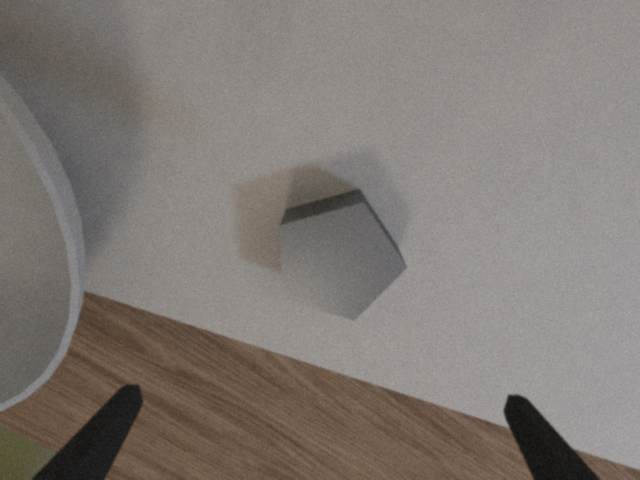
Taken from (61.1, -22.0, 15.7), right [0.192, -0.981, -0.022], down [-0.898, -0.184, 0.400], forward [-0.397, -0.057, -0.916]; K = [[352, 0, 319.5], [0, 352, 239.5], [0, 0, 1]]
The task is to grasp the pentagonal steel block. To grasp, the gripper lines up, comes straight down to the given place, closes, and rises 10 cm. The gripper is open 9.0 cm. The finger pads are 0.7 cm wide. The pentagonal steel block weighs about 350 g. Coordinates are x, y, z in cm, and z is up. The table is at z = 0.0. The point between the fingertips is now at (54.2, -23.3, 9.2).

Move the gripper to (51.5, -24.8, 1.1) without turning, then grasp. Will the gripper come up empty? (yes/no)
yes

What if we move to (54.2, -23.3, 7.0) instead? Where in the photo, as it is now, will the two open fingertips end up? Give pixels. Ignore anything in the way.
(176, 335) and (471, 342)

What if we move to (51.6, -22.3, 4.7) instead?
(173, 344) and (401, 350)
